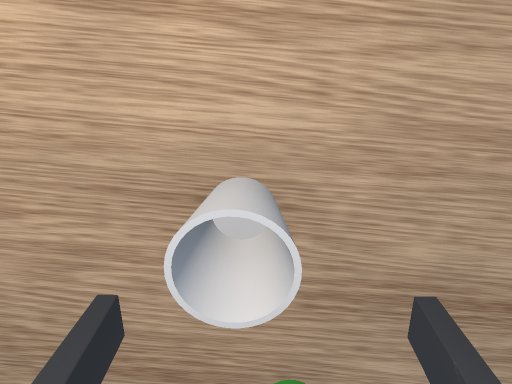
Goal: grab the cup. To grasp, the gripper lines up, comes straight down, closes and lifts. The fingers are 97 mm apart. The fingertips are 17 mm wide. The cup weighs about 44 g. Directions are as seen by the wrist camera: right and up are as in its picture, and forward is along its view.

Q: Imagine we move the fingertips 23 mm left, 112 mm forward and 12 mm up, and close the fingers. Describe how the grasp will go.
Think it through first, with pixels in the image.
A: Open fingertips: (147, 238) and (300, 239)
Their height above the table: 14 mm
Way in: clear.
The fingers overlap it by 59 mm from their tips.
Width at the pads: 62 mm
Once gripped, the pads press on it about 10° from head-on.
Weight: about 44 g
Center of mass: (238, 234), 15 mm horizontally from the middle of where it's gripped
The pads can hold that.
Answer: It's held firmly, and lifts cleanly.

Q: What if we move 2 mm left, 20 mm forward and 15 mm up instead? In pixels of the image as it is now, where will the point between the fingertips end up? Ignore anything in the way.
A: (257, 260)

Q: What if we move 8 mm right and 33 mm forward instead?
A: (281, 290)

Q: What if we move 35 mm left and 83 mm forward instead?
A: (198, 267)

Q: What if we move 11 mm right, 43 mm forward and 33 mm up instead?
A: (287, 212)
